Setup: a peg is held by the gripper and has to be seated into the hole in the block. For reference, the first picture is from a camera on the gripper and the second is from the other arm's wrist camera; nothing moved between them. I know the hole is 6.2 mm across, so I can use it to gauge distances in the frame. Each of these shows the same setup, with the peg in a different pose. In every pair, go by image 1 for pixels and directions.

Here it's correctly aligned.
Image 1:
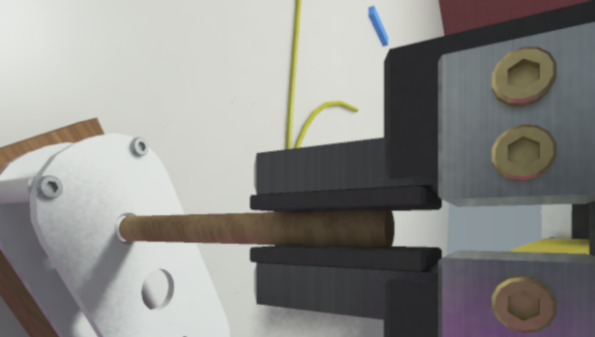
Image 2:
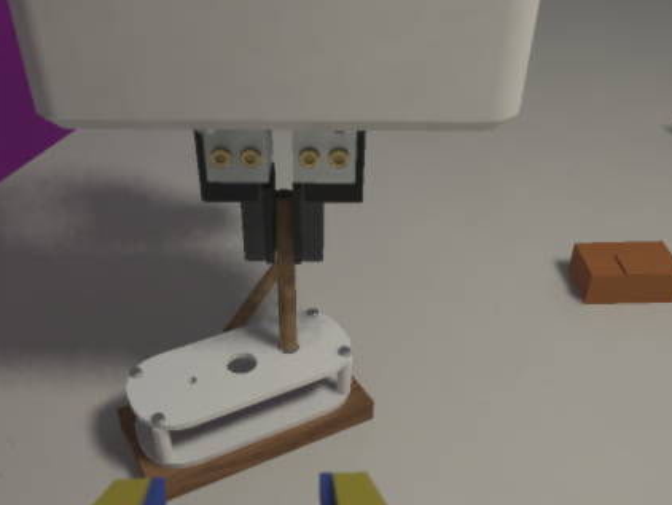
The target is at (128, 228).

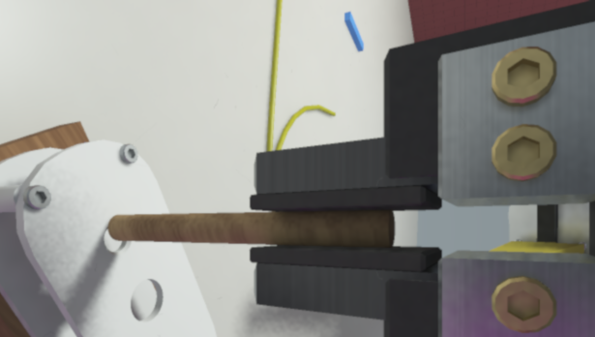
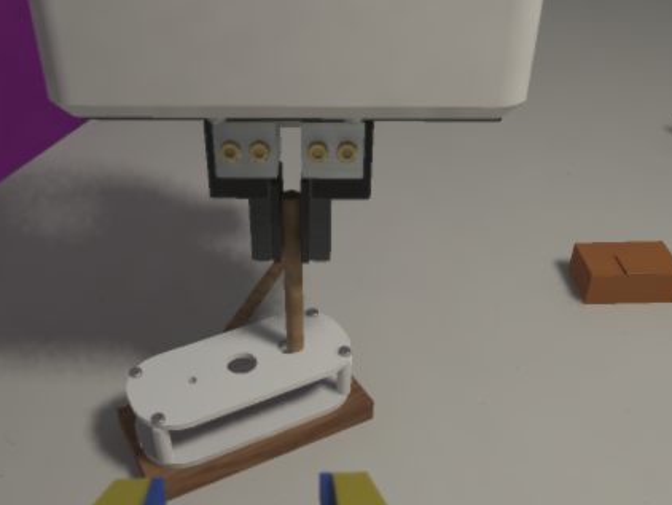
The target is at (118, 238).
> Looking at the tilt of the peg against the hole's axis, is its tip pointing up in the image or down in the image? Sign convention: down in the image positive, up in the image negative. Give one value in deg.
0

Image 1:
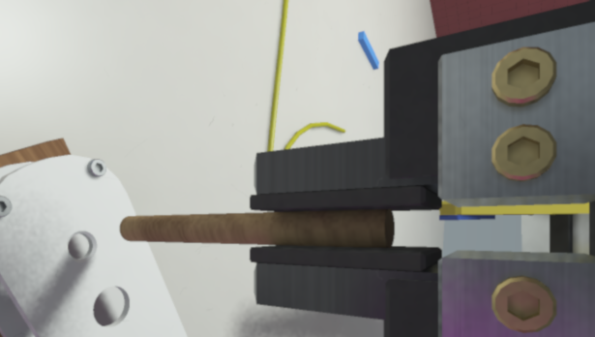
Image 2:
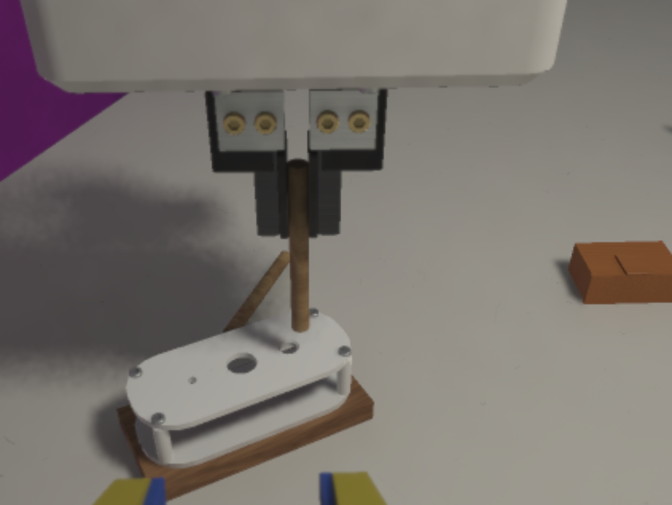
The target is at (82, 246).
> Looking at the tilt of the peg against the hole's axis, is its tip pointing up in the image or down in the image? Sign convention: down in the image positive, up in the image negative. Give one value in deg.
0

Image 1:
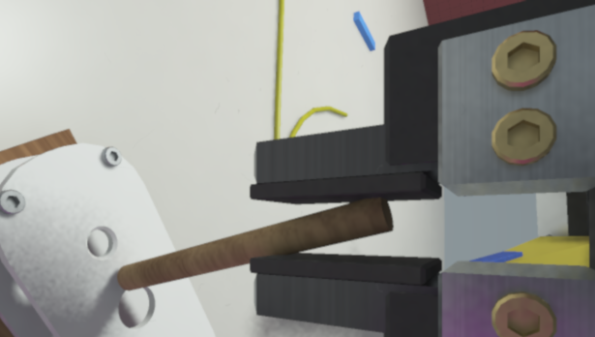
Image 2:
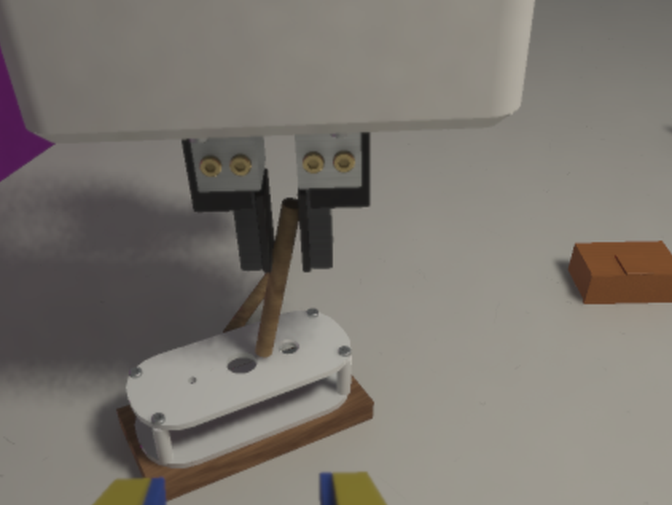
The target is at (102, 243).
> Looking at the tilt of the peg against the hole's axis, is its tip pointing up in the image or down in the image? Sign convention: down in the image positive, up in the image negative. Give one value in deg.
11
